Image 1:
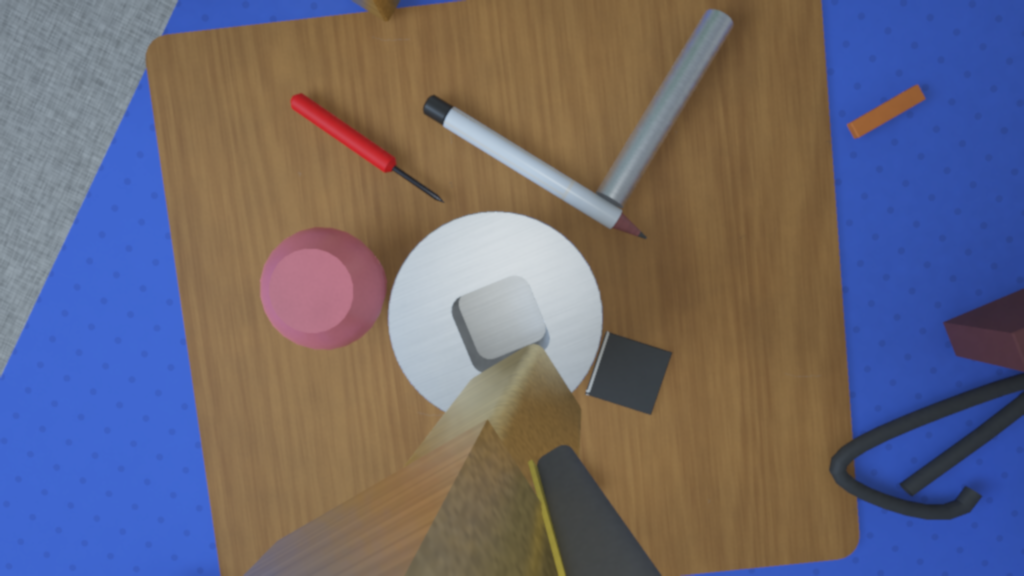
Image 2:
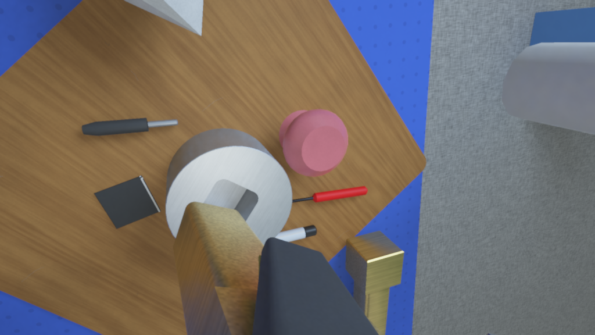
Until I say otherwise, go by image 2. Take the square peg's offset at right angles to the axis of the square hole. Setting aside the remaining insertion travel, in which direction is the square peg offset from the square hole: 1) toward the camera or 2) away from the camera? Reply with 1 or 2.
1
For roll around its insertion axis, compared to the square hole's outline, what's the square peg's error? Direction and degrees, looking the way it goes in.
Counterclockwise 10°
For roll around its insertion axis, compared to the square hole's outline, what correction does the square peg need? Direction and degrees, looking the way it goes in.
Clockwise 10°
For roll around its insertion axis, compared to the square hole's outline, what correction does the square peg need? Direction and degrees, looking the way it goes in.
Clockwise 10°
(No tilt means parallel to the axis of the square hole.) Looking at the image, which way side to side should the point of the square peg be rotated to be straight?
Right
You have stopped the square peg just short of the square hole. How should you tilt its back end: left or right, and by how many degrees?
Left, 6°
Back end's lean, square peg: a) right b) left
a
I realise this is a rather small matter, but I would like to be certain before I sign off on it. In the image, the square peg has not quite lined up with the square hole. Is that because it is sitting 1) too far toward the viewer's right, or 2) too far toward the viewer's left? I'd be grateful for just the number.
2
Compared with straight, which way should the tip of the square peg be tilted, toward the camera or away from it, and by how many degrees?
Toward the camera, 7°
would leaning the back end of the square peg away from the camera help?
yes
